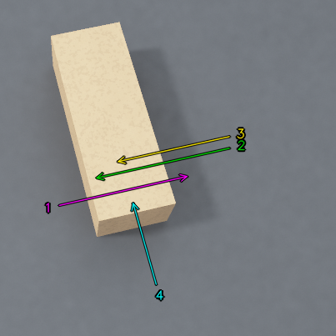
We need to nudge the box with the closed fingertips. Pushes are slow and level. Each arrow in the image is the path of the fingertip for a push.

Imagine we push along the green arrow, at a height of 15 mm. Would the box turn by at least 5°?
Yes.

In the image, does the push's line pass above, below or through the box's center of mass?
Below it

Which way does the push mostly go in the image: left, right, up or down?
left
